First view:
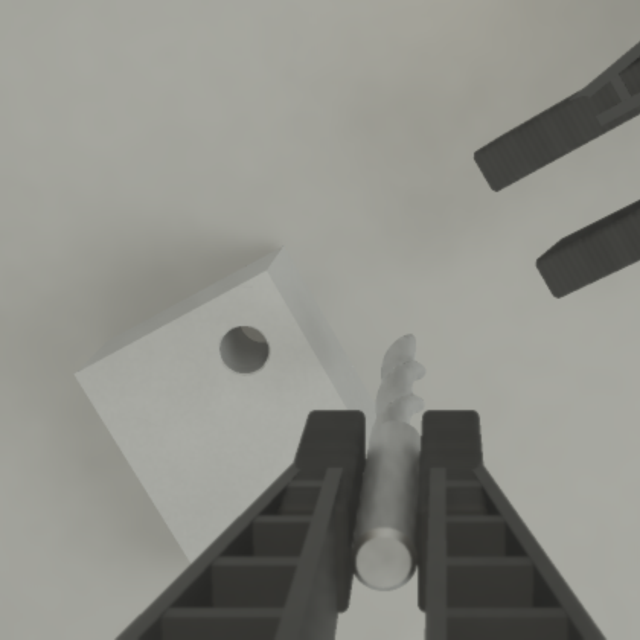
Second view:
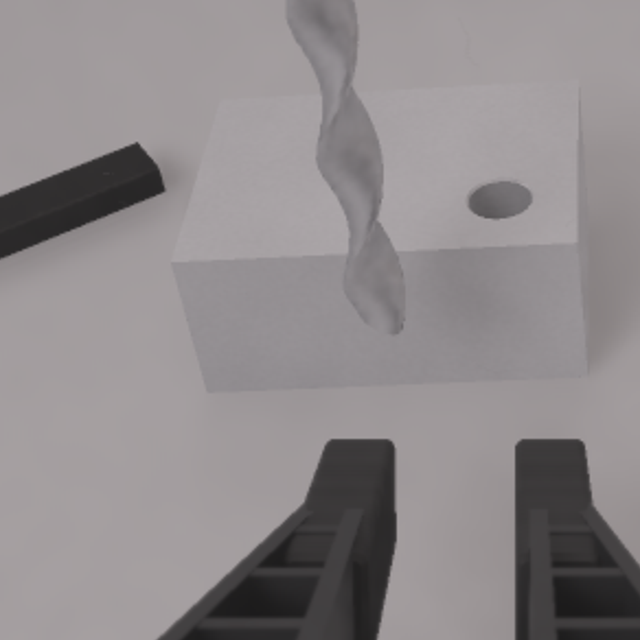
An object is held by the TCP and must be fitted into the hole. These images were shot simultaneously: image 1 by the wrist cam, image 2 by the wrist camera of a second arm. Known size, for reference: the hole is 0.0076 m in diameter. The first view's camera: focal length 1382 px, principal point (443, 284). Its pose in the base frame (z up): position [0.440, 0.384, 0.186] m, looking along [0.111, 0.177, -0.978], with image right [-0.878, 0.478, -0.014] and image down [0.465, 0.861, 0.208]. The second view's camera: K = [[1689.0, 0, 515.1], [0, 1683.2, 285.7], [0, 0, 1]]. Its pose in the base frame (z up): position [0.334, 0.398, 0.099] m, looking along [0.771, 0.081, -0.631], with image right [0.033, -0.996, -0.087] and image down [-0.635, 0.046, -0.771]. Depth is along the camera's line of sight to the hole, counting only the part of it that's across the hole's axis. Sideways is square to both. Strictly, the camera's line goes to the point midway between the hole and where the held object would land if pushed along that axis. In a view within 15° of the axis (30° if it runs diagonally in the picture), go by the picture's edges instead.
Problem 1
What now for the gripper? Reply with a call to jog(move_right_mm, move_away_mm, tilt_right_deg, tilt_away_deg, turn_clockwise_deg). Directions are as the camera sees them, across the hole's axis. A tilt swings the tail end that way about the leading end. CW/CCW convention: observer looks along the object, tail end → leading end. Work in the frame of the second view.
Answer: jog(15.5, 19.6, 0, 1, 0)
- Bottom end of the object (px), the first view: (405, 353)
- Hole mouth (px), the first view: (243, 350)
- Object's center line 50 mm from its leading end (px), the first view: (394, 461)
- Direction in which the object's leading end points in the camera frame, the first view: [0.00, -0.21, 0.98]
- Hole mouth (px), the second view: (500, 198)
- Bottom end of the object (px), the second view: (380, 320)
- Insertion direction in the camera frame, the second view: [0.09, 0.77, 0.63]
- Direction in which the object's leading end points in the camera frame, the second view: [0.09, 0.76, 0.64]
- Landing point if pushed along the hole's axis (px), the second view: (380, 321)
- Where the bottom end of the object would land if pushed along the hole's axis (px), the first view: (405, 353)
